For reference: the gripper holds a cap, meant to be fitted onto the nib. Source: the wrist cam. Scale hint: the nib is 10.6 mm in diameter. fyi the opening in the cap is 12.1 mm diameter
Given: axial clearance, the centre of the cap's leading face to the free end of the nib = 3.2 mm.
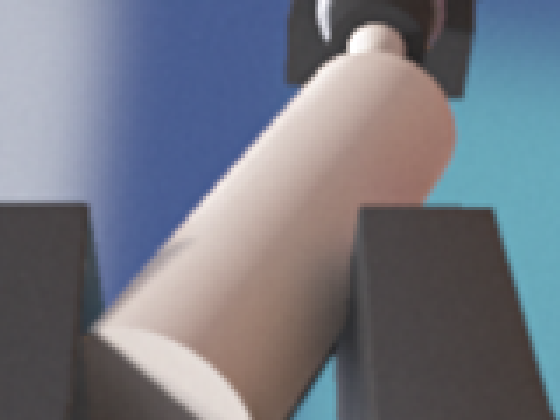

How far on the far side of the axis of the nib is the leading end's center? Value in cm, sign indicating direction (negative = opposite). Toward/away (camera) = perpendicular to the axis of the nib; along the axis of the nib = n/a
0.32

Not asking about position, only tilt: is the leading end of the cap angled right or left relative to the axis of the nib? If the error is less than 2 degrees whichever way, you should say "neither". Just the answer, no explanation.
right

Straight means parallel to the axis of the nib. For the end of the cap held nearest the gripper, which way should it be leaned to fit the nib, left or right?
right

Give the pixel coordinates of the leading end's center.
(380, 124)

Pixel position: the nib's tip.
(373, 75)

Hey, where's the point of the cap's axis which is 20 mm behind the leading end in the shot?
(294, 236)

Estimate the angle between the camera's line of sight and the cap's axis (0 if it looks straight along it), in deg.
35

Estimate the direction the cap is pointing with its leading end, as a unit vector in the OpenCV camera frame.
[0.44, -0.60, 0.67]

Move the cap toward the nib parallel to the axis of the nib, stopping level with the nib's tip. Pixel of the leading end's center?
(382, 106)

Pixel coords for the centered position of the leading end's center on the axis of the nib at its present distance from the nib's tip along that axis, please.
(371, 92)

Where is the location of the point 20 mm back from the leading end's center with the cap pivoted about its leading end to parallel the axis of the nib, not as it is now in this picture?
(366, 250)
